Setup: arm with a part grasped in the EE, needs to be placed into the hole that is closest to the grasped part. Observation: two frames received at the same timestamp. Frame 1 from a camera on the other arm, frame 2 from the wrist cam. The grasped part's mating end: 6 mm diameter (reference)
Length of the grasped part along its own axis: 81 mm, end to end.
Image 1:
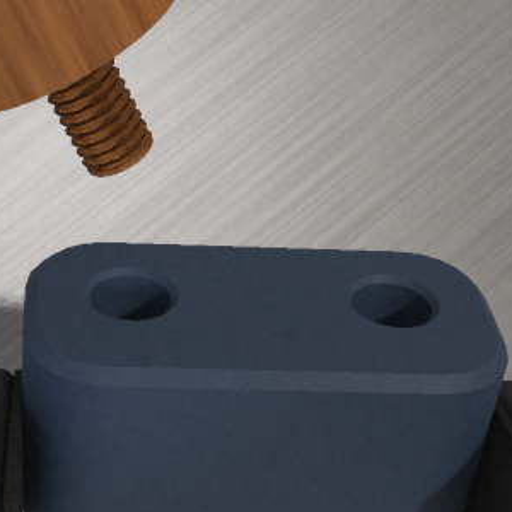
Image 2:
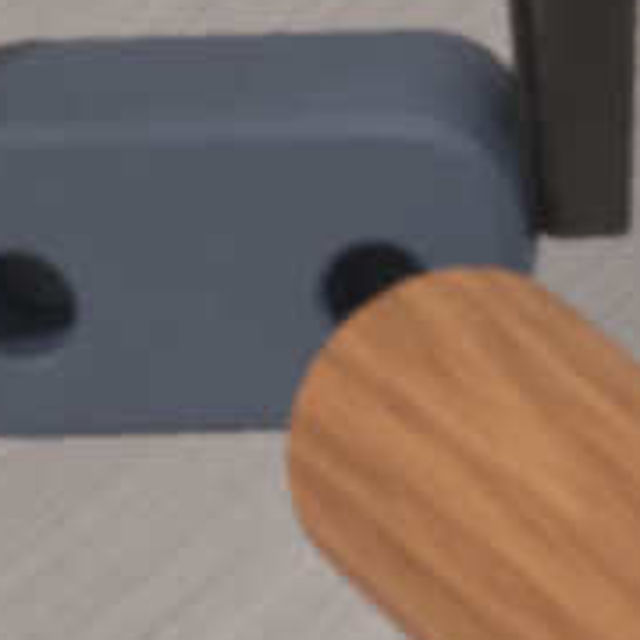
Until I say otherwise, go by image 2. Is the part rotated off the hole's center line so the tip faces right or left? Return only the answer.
Left

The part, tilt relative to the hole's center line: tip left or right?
Left

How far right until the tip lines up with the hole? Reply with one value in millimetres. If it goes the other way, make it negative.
-1

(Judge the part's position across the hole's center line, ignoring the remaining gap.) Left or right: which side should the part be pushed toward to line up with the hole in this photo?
left
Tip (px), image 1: [121, 156]
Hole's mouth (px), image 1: [131, 293]
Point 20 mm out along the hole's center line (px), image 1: [144, 71]
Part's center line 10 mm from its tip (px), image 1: [62, 45]
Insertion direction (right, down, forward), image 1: [-0.07, 0.77, 0.64]
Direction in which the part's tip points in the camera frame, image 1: [0.42, 0.70, 0.57]
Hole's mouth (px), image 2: [378, 299]
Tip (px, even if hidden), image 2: [380, 374]
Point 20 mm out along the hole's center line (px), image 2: [342, 421]
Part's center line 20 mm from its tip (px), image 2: [525, 502]
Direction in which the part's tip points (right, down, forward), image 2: [-0.50, -0.46, 0.73]
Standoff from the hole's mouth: 13 mm
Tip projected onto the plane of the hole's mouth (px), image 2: [401, 299]
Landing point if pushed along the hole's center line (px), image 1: [114, 292]
